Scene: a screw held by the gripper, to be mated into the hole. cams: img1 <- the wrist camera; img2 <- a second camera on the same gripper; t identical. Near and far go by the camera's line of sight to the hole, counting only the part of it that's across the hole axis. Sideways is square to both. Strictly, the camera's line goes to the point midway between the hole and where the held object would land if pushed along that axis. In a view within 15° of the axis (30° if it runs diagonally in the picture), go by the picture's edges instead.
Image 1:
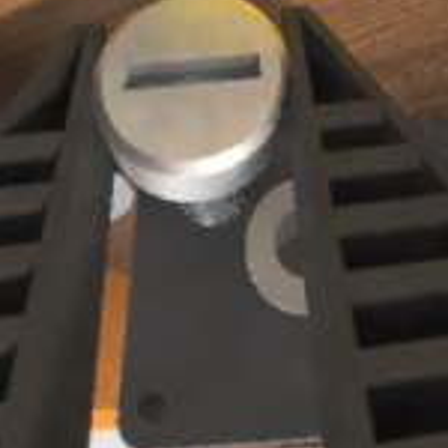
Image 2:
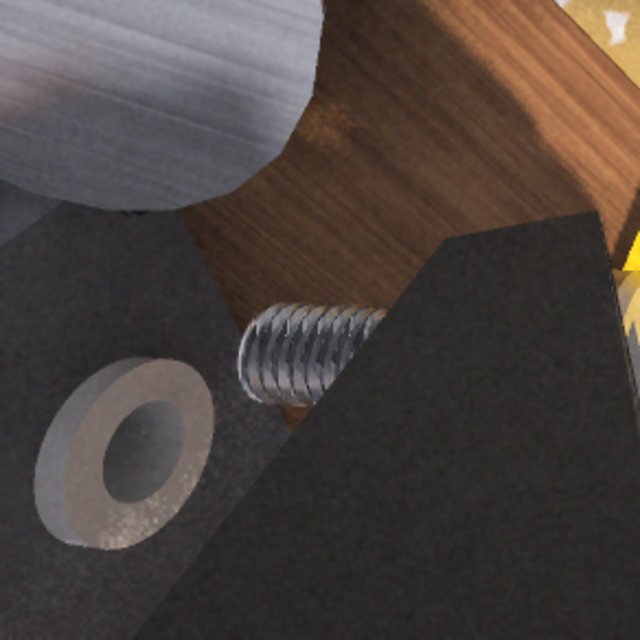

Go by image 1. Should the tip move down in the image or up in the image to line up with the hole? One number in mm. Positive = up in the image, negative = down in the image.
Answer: -2.6
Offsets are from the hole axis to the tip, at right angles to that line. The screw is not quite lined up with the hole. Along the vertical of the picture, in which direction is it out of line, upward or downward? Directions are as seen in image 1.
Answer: Upward
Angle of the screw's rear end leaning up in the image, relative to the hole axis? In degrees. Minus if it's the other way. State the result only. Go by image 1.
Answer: 0
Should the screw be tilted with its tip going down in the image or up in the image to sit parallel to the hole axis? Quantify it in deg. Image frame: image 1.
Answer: 0°
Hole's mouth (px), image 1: [307, 241]
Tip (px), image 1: [212, 188]
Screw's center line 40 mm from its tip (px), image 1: [195, 91]
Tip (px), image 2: [272, 350]
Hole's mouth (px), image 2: [145, 450]
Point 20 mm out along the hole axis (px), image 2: [279, 466]
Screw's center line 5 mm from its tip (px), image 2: [309, 353]
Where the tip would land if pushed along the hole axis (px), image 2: [111, 337]
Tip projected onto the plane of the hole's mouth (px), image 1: [218, 224]
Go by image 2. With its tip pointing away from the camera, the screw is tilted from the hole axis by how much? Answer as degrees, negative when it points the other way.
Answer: 0
